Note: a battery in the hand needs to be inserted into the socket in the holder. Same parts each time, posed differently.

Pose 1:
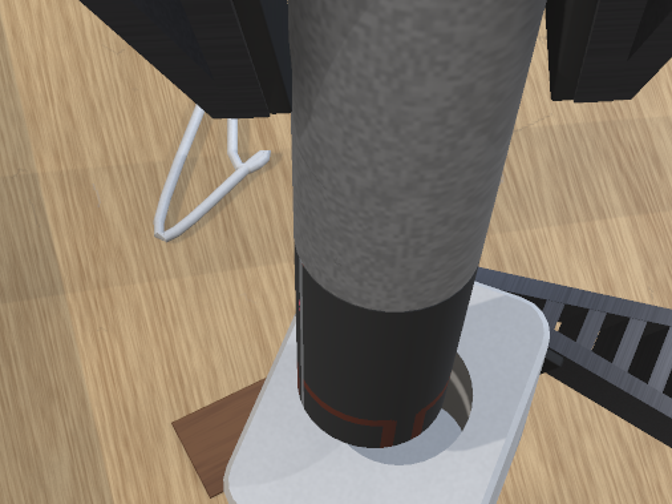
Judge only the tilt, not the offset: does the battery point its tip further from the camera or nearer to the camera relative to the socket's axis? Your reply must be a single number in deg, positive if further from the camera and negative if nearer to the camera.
-11
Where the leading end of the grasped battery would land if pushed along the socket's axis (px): [375, 398]

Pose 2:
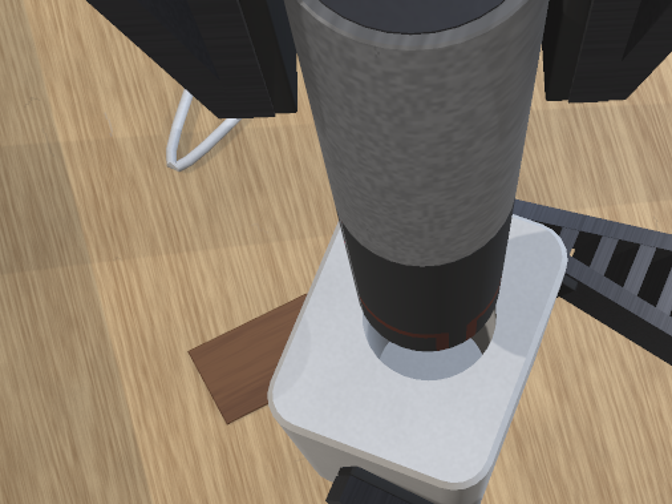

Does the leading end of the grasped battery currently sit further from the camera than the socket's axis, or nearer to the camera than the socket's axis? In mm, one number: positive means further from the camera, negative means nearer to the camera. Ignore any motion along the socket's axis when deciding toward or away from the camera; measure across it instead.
0.0

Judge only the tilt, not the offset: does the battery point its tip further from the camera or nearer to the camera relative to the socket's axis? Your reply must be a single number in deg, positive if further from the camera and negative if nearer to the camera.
0
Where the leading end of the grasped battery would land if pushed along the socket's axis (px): [429, 315]

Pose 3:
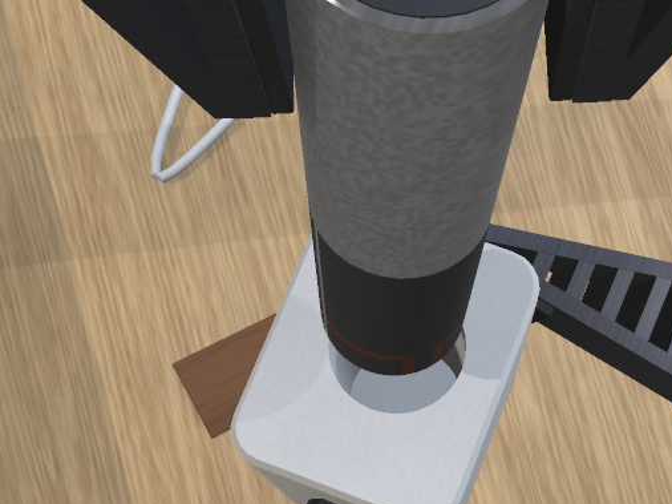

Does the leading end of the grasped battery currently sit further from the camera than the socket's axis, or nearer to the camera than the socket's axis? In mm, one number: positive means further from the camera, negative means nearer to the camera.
+2.3

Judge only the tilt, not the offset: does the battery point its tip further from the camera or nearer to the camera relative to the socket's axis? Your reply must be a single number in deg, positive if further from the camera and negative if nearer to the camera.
-3
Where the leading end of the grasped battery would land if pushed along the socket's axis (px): [396, 332]
